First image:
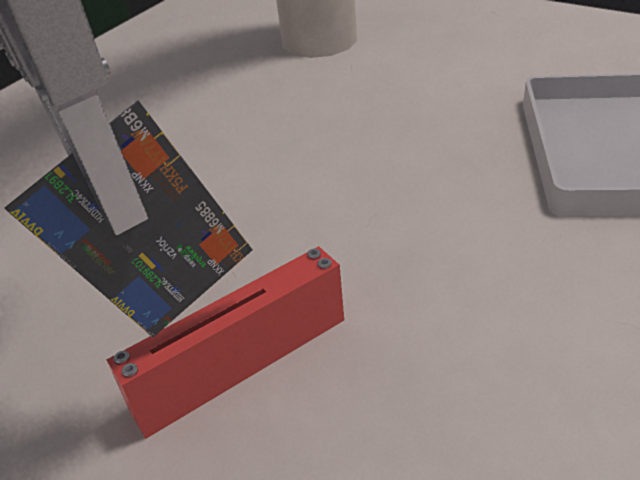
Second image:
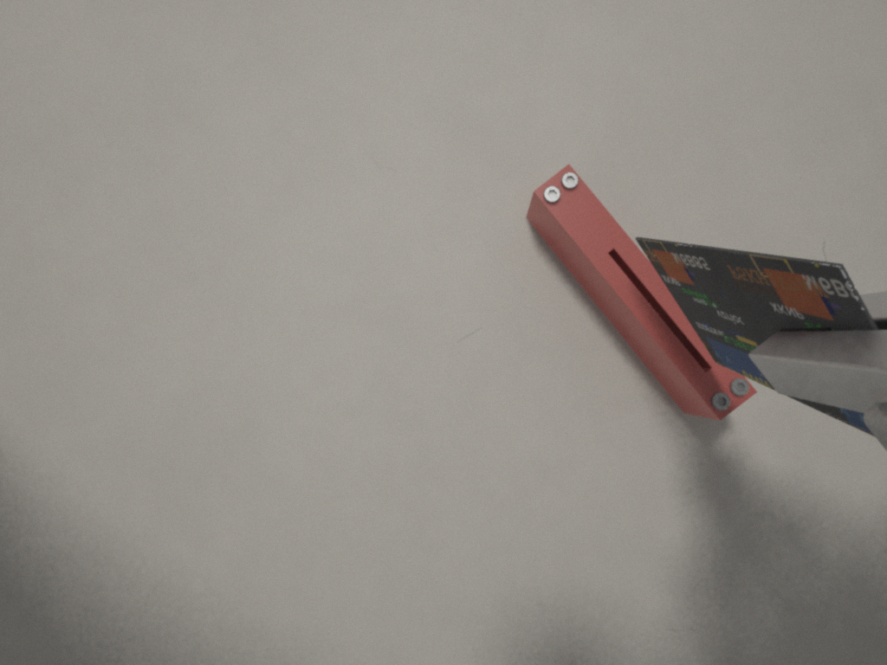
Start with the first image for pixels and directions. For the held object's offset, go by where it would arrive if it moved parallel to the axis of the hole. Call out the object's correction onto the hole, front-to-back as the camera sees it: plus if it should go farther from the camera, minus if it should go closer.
+1.1 mm
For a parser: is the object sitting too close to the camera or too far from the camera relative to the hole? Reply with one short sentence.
It is too close to the camera.
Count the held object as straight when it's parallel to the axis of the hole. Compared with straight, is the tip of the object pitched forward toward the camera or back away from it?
The tip is pitched back away from the camera.
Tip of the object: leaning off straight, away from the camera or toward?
Away
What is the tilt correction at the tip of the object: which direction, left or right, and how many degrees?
Left, 19°
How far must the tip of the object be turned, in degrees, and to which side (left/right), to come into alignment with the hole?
19 degrees, left
